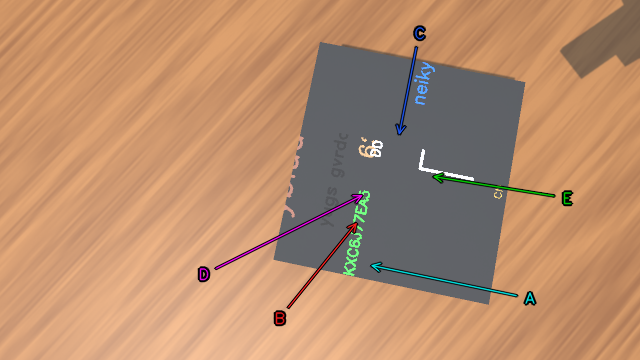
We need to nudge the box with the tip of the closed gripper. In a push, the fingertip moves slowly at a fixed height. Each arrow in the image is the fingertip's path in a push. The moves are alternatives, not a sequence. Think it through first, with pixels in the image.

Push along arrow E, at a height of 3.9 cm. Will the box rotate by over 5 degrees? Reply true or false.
Center of mass: (394, 177)
Path: (553, 195) to (434, 176)
Looking along the push, its line passes 0.1 cm right of the center of mass.
That leaves almost no lever to turn it.
Answer: false

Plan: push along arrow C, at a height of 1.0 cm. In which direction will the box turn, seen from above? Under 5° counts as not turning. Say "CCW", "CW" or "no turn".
Center of mass: (394, 177)
Path: (416, 47) to (399, 133)
The line of the push goes through the center of mass.
That leaves almost no lever to turn it.
Answer: no turn
